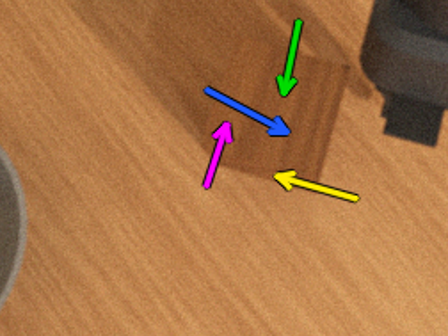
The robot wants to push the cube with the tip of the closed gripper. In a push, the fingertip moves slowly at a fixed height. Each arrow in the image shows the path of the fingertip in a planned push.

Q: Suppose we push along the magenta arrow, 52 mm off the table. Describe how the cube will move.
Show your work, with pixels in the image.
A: The push goes from (206, 185) to (226, 124).
In the image, it goes mostly up.
The center of mass is at (279, 120). Projected to the push's height, it's at (277, 111).
The push's line passes left of the center of mass.
Pushing up, left of the center of mass, turns it clockwise.
Answer: It slides, and turns clockwise by about 20° (seen from above).
